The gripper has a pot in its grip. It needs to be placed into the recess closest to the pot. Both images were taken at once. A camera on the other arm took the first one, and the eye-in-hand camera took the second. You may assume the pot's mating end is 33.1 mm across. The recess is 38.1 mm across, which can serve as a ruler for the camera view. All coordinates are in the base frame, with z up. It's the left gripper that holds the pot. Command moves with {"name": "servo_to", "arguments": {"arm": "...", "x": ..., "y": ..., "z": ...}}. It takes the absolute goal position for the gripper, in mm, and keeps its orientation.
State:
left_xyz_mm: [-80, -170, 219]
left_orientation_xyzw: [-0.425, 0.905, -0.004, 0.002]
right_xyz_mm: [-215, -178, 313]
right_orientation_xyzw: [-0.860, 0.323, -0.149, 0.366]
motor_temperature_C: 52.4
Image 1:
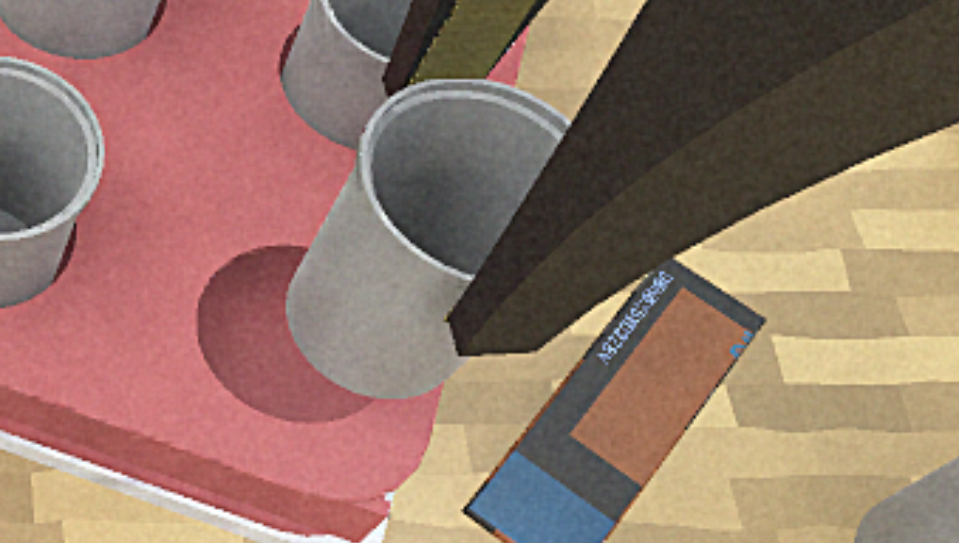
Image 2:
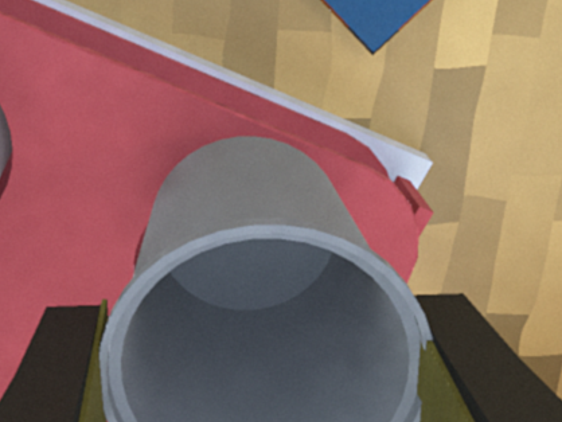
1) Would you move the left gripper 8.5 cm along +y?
{"name": "servo_to", "arguments": {"arm": "left", "x": -80, "y": -85, "z": 219}}
